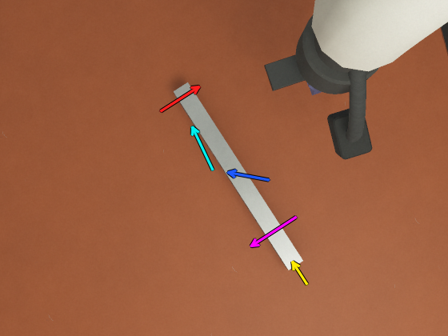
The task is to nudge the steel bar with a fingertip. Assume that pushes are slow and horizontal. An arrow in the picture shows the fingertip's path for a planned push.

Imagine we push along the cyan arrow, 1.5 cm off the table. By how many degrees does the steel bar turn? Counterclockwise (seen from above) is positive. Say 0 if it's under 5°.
0
